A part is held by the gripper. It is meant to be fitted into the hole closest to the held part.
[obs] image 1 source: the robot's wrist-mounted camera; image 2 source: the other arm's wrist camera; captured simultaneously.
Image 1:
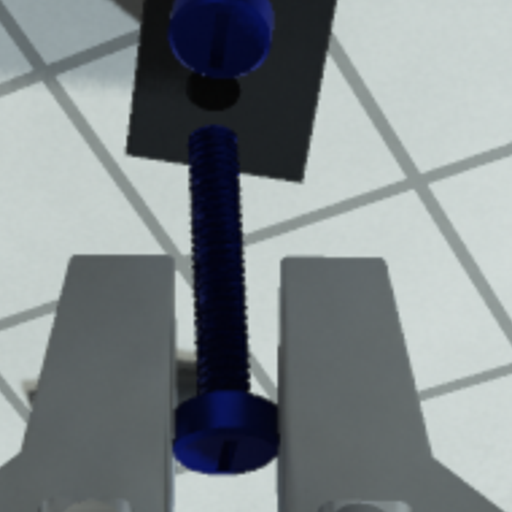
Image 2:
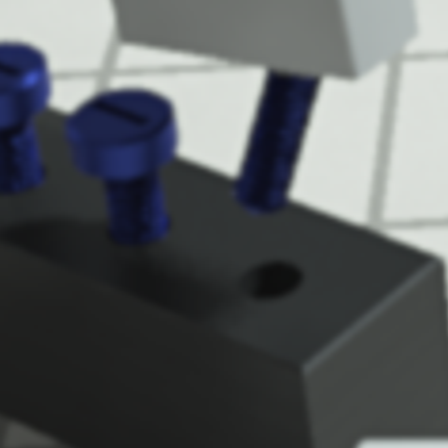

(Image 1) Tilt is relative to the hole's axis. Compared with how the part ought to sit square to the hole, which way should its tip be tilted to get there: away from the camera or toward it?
Away from the camera
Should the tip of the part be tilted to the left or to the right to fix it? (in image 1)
The tip should be tilted to the right.
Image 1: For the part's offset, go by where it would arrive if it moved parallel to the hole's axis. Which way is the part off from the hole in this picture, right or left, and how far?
Right, 1 mm
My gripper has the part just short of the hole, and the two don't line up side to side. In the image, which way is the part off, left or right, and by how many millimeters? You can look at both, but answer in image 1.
Right, 1 mm
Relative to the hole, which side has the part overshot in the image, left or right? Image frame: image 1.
Right
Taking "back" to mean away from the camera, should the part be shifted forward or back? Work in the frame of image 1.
back
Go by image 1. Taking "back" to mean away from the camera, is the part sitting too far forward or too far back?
too far forward
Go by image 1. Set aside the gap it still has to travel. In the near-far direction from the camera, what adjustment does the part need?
Move it farther from the camera.
